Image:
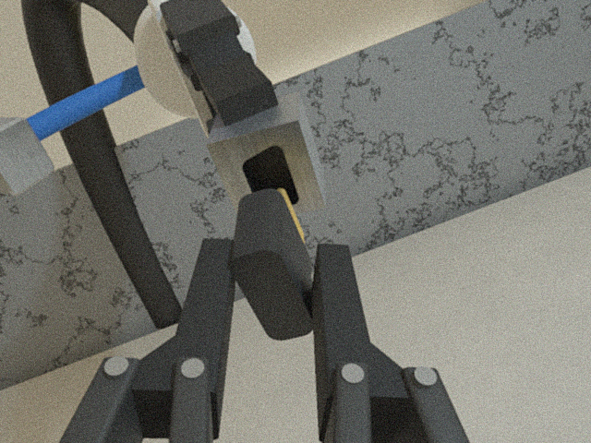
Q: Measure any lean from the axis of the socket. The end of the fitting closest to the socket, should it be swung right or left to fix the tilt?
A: It should be swung right.
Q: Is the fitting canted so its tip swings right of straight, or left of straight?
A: Left
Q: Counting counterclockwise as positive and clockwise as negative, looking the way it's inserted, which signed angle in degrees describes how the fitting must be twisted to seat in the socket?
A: -3°
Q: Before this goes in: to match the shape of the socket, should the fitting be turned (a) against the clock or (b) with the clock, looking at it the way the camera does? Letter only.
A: b
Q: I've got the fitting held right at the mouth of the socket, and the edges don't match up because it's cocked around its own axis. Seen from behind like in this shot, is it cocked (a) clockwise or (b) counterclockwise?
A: b
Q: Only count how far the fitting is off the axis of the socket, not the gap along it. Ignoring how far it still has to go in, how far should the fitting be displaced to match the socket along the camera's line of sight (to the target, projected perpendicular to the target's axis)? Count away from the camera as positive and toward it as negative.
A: -7.5 mm
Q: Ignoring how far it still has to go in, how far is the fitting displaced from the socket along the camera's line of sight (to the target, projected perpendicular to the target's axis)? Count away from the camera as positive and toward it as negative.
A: +7.5 mm
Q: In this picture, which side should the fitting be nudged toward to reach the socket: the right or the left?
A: It should be nudged toward the left.
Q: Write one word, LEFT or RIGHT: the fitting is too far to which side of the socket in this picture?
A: RIGHT
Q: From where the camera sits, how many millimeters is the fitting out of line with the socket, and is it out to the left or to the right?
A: 3.6 mm, to the right
